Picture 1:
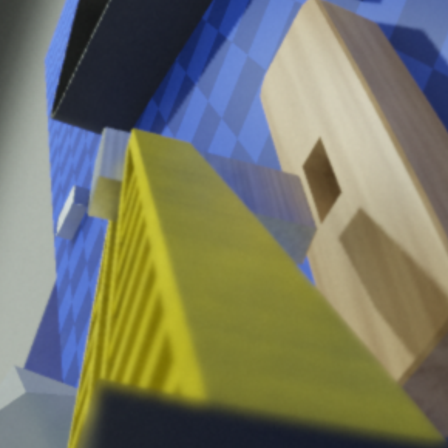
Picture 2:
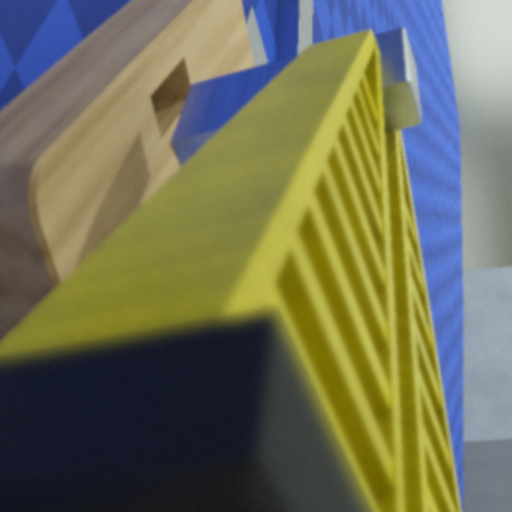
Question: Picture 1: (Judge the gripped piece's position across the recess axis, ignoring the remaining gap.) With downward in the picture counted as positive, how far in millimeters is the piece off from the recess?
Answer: +7.8 mm

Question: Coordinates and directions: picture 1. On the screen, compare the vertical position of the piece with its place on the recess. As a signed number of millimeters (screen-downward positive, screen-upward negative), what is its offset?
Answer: +7.8 mm

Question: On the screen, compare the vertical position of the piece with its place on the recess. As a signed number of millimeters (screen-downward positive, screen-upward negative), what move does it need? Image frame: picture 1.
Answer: -7.8 mm

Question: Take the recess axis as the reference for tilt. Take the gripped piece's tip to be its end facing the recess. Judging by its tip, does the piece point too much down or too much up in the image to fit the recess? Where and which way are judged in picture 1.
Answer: up

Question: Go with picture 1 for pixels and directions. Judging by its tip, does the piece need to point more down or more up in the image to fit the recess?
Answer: down

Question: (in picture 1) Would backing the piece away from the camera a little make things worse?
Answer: No

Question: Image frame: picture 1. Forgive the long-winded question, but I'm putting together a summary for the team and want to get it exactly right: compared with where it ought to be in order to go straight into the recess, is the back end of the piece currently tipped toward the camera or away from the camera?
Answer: Away

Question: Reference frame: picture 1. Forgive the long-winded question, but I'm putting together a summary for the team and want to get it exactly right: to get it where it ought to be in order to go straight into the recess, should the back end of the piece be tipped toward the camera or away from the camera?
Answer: Toward
